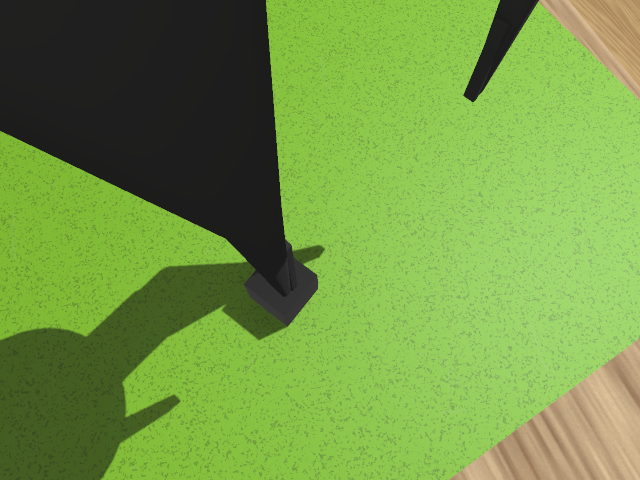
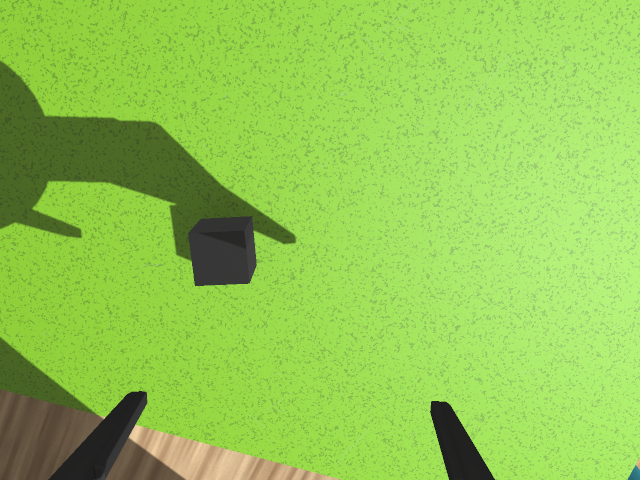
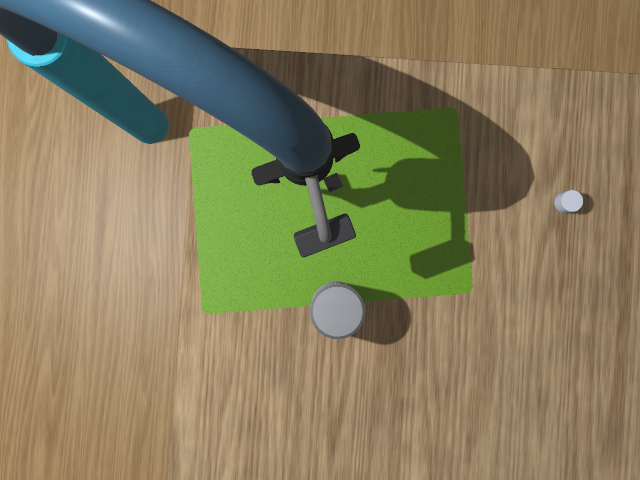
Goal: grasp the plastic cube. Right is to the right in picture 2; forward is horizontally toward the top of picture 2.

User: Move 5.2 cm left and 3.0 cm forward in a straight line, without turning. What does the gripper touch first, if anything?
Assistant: Nothing
